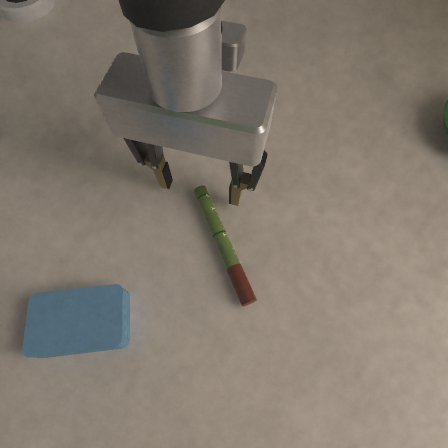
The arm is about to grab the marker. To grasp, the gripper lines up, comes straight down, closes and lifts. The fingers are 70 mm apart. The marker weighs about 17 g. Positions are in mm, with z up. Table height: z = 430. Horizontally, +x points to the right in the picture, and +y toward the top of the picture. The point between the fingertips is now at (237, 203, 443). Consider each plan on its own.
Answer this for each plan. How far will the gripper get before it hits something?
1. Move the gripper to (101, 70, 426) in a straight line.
About 18 mm
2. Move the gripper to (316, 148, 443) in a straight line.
About 37 mm
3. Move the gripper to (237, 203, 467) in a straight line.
All the way
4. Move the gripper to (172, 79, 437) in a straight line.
About 22 mm
